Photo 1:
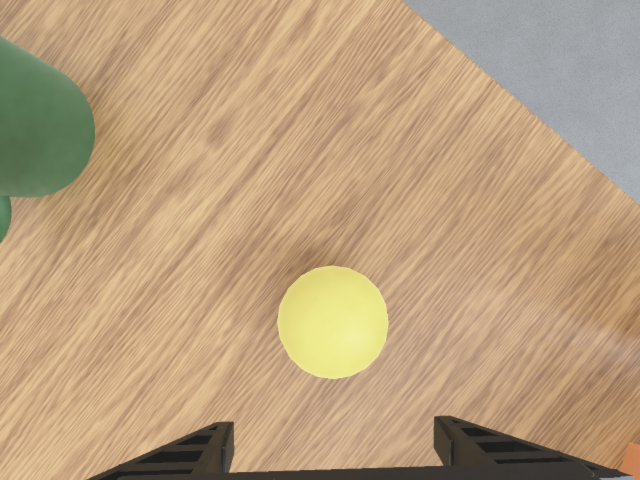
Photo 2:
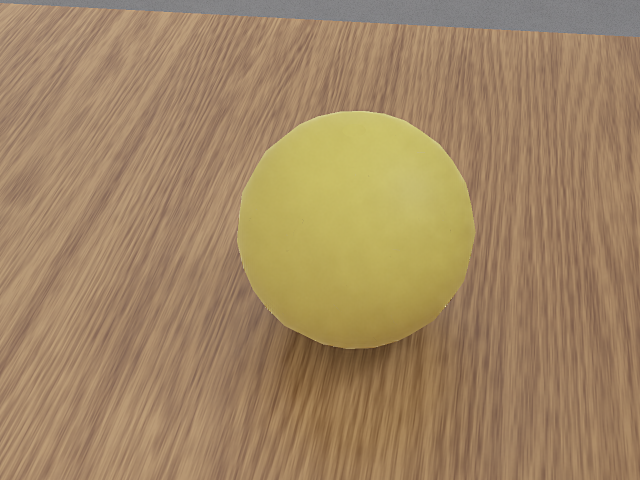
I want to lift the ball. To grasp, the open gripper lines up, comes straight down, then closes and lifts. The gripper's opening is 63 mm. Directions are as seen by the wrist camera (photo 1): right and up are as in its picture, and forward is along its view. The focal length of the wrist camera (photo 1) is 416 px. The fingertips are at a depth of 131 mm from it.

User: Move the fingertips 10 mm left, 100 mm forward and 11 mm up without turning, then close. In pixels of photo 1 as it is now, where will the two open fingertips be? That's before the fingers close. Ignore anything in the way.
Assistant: (253, 331) and (366, 329)

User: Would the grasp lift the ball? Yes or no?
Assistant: No

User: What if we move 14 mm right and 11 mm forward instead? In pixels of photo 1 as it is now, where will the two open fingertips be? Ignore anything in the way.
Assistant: (281, 421) and (464, 416)

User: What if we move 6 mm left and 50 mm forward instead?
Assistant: (245, 382) and (389, 378)

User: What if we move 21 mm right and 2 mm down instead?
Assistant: (302, 444) and (500, 438)
